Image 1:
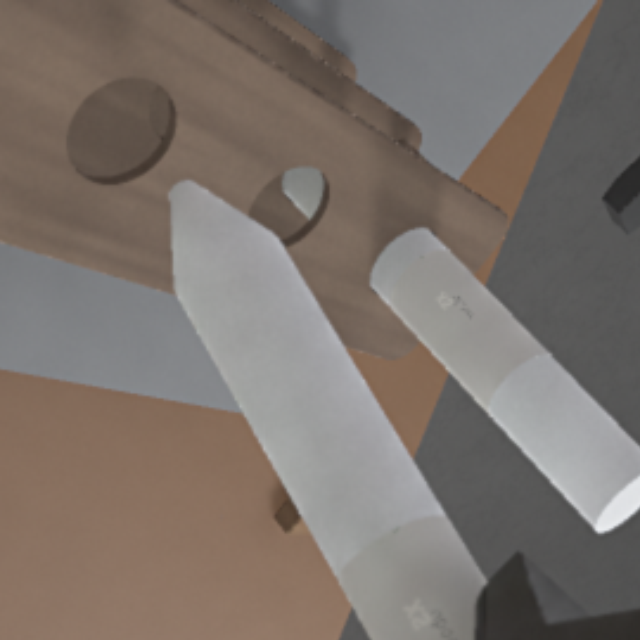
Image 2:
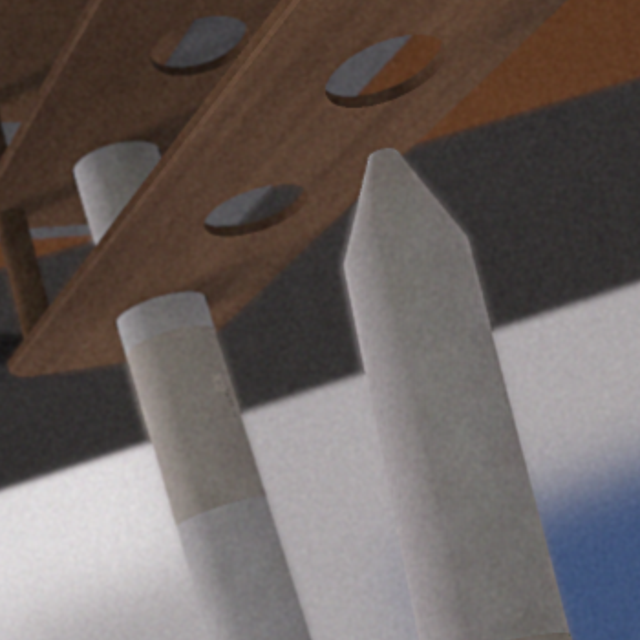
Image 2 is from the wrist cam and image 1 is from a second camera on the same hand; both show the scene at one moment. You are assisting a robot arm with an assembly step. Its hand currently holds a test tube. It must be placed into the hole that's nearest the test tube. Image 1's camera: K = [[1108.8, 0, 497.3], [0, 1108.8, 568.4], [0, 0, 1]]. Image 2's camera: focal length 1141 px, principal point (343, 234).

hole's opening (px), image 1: (123, 133)
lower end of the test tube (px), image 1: (183, 191)
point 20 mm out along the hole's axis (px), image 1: (217, 241)
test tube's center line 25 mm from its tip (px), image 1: (280, 357)
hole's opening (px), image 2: (386, 72)
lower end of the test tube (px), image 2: (383, 156)
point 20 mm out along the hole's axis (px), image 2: (452, 235)
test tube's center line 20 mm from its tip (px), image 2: (422, 325)
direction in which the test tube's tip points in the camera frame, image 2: [-0.18, -0.88, 0.43]
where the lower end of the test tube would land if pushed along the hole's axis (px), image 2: (359, 95)
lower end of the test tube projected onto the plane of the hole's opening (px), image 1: (147, 150)
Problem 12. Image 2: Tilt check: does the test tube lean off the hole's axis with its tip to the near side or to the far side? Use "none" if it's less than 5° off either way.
far side
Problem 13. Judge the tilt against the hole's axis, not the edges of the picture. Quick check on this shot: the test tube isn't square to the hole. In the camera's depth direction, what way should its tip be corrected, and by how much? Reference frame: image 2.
Toward the camera, 6.9°
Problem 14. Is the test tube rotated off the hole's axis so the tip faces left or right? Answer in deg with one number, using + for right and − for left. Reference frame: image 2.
7.3
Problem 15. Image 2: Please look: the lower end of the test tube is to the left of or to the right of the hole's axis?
left
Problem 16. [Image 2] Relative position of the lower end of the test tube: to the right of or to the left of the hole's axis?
left
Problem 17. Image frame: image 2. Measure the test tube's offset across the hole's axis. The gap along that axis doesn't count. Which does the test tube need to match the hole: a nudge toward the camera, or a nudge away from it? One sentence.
It needs a nudge toward the camera.
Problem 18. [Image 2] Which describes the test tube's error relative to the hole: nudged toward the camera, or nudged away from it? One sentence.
It's nudged away from the camera.
